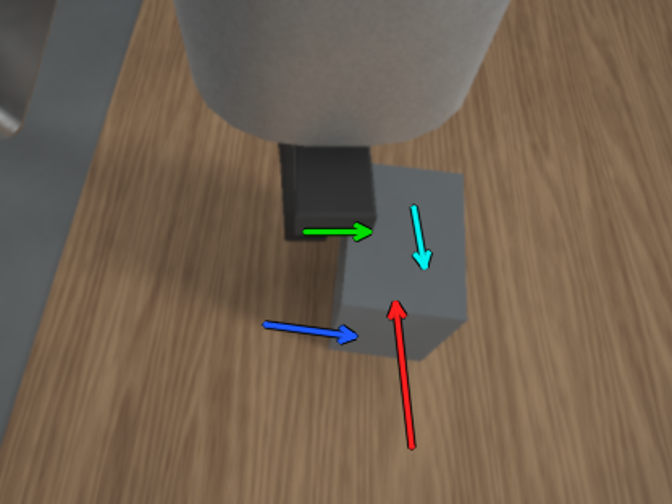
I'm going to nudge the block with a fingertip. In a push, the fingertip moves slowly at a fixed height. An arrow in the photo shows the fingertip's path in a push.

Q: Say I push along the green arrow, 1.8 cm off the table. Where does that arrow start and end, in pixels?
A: From (305, 231) to (368, 231)

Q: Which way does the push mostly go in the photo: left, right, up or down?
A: right

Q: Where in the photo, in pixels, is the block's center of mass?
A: (390, 268)

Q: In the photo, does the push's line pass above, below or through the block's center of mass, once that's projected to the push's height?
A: Above it

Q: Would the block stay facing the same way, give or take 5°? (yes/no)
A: no
